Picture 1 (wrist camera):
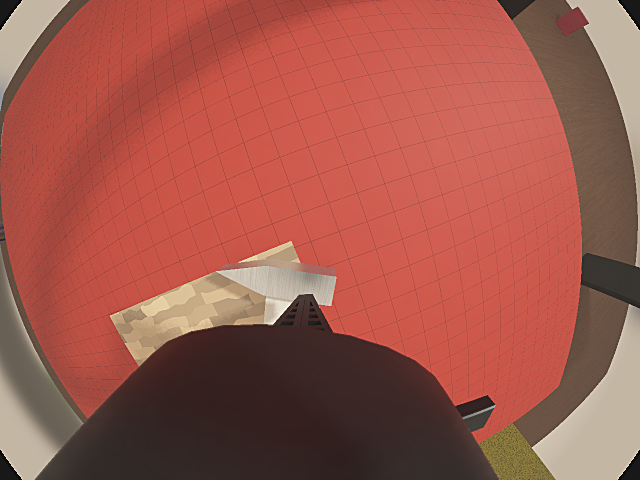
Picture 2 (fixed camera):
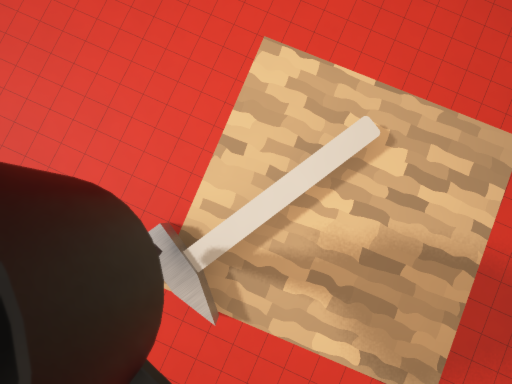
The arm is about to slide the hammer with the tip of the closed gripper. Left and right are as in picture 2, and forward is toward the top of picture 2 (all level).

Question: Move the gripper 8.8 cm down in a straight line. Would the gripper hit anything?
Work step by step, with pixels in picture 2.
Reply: Path of the gripper's tip: [152, 254] to [183, 242]
Height above the table: 4.8 cm to -4.0 cm
After 2.5 cm, a finger hits the hammer at [161, 259].
Answer: Yes.
